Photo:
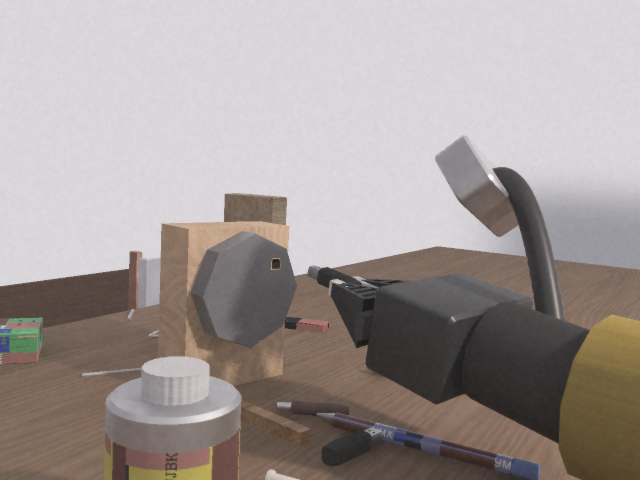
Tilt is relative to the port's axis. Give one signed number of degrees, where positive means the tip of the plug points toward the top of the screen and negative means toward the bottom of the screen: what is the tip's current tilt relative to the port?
7
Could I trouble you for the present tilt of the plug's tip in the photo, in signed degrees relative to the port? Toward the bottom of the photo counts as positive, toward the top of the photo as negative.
-7°
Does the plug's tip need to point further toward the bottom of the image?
Yes
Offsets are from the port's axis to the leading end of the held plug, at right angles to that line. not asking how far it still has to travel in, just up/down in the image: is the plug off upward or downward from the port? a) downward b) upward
b
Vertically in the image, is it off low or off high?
High
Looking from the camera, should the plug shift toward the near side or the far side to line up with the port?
Near side
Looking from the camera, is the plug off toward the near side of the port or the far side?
Far side
